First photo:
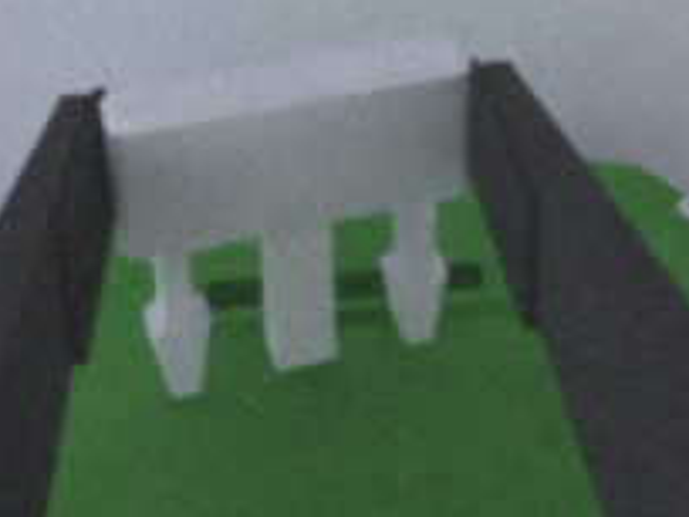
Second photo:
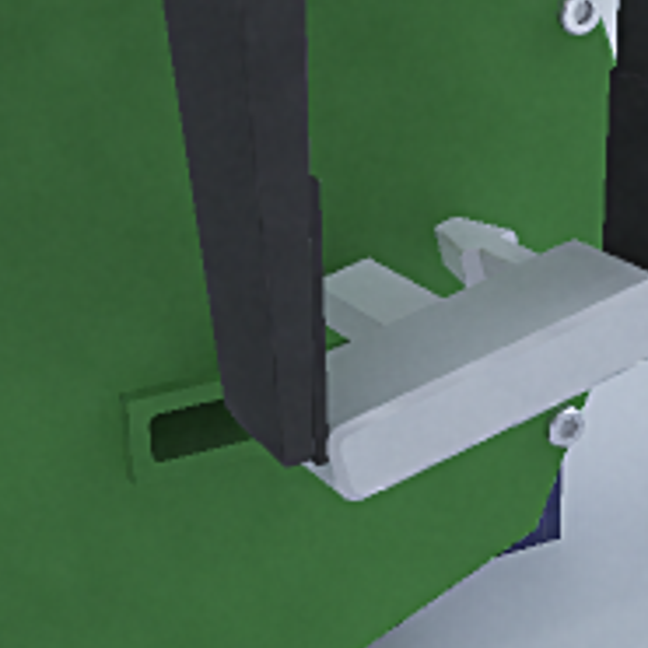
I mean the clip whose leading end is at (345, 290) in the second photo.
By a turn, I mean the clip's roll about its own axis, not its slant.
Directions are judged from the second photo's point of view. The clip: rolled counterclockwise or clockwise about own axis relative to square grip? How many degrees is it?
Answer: counterclockwise, 12°
